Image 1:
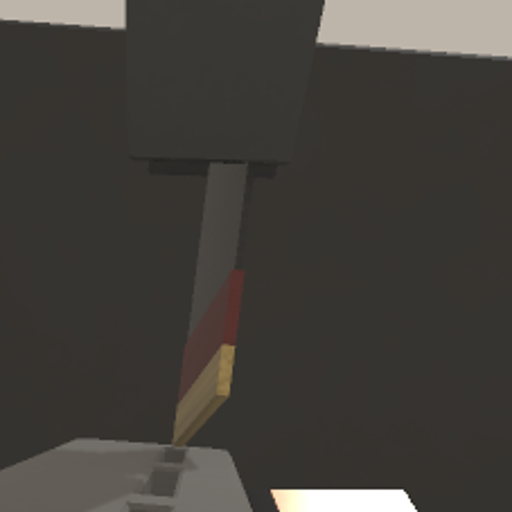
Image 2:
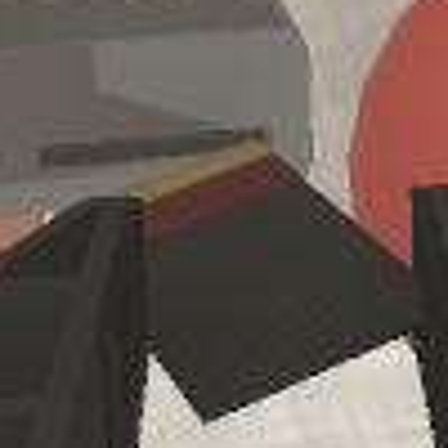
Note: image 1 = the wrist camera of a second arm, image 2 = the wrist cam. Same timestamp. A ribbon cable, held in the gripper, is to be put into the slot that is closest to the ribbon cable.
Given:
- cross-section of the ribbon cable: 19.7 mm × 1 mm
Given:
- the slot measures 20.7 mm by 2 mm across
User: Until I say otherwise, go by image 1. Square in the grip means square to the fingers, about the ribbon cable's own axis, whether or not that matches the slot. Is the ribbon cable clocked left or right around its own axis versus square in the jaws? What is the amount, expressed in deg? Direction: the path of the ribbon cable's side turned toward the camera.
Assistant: Right, 9.7°

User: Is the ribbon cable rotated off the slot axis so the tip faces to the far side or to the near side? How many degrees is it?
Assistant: Near side, 16.0°

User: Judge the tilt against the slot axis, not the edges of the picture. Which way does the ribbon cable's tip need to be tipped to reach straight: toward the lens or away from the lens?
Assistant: Away from the lens, by 16.0°.

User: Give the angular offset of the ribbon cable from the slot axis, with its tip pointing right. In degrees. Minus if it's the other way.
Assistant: -0.8

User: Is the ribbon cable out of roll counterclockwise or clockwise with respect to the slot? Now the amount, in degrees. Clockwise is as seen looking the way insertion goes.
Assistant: Counterclockwise, 10.0°
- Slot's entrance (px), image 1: (173, 454)
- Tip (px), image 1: (197, 423)
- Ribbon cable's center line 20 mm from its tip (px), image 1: (225, 200)
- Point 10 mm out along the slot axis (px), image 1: (185, 338)
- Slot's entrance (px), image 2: (154, 149)
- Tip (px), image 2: (157, 180)
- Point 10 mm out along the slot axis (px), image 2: (163, 192)
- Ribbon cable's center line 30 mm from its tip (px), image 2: (303, 331)
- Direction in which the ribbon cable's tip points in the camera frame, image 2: [-0.41, -0.28, 0.87]
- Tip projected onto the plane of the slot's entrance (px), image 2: (155, 168)
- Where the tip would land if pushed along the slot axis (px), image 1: (193, 456)
